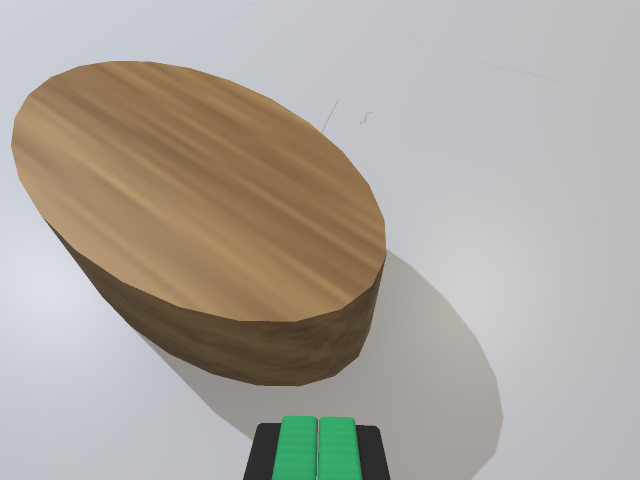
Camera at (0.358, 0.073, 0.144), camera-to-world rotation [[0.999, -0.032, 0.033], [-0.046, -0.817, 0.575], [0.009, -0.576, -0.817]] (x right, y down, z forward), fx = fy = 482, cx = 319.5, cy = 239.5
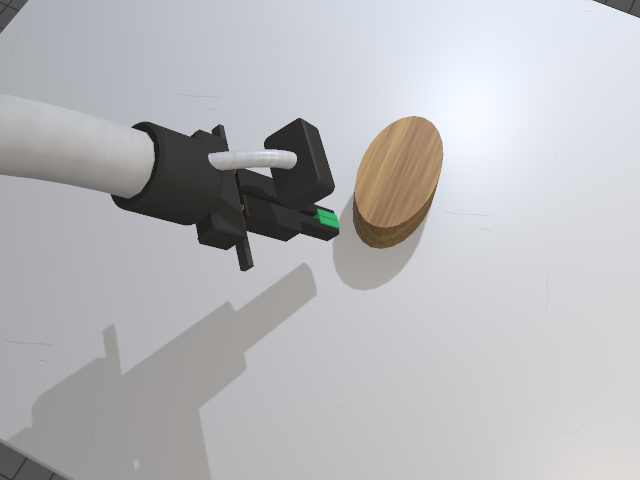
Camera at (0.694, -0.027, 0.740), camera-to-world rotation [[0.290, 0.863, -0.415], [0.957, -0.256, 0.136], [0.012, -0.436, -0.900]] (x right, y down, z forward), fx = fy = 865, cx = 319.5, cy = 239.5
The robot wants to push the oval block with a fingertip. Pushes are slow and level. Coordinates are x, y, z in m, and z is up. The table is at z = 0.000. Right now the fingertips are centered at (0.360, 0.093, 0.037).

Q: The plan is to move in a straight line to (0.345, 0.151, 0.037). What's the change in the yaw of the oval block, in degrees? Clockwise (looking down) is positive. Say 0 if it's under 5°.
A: -8
